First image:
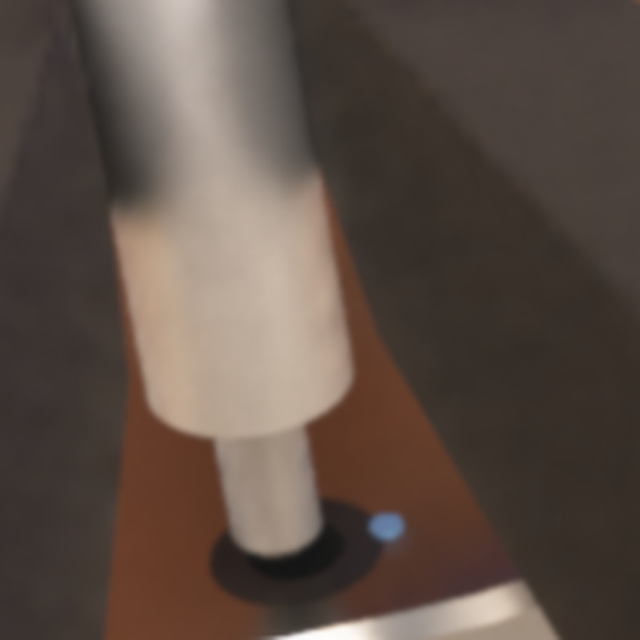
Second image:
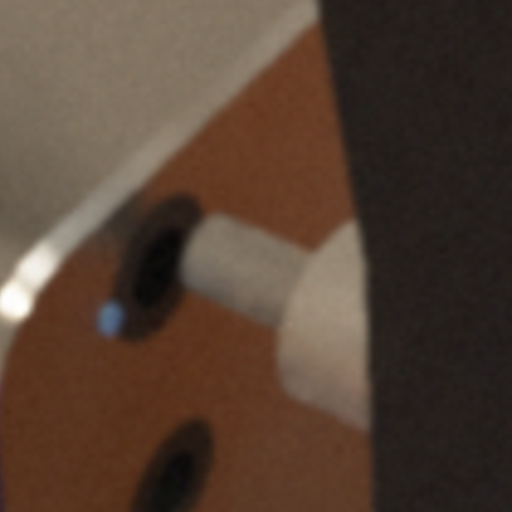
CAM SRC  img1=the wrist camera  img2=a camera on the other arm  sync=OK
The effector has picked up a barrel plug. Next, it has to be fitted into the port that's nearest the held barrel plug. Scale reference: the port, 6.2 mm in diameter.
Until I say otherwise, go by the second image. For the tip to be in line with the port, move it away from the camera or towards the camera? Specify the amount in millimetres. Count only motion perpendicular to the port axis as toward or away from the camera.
away, 1.1 mm

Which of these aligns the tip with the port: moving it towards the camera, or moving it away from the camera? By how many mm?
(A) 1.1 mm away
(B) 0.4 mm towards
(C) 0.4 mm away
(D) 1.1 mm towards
A

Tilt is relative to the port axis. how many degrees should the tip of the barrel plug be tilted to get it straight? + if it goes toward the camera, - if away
+2°

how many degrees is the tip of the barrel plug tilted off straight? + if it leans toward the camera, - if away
-2°
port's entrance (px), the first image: (296, 550)
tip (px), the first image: (278, 537)
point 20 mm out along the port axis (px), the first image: (230, 264)
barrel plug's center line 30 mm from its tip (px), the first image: (196, 90)
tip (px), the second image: (197, 248)
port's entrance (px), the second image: (158, 268)
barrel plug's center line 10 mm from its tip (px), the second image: (320, 303)
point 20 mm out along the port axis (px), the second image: (411, 376)
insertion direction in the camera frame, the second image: [-0.87, -0.34, 0.36]
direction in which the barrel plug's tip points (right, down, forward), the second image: [-0.85, -0.35, 0.40]
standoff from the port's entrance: 2.7 mm
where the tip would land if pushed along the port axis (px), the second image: (164, 234)
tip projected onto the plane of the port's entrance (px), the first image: (287, 575)

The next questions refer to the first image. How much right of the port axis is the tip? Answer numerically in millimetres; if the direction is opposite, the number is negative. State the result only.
-0.9
